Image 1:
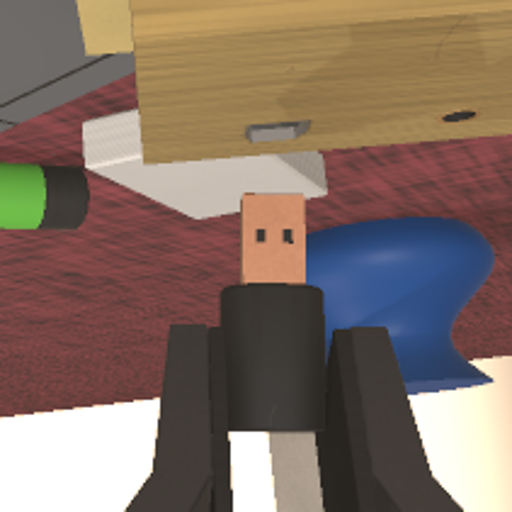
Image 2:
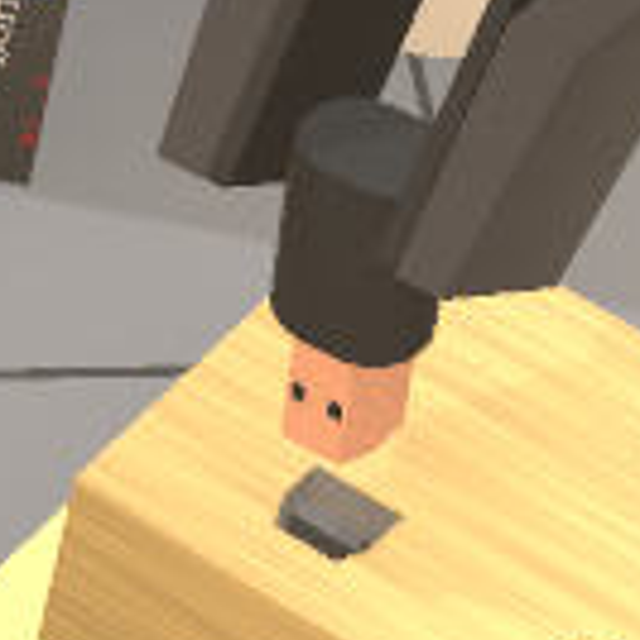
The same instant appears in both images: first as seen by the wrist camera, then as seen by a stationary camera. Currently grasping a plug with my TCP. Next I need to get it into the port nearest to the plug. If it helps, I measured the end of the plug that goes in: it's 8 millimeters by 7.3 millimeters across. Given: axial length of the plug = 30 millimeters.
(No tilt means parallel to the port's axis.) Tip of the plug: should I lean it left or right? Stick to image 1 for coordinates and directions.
Left.

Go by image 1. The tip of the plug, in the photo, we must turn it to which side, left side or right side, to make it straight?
left

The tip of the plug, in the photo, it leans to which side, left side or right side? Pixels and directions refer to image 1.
right

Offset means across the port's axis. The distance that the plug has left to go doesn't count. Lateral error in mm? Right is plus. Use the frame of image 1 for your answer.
-1.8 mm

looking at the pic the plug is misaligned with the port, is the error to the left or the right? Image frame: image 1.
to the left

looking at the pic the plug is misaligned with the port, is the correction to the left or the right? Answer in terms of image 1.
to the right
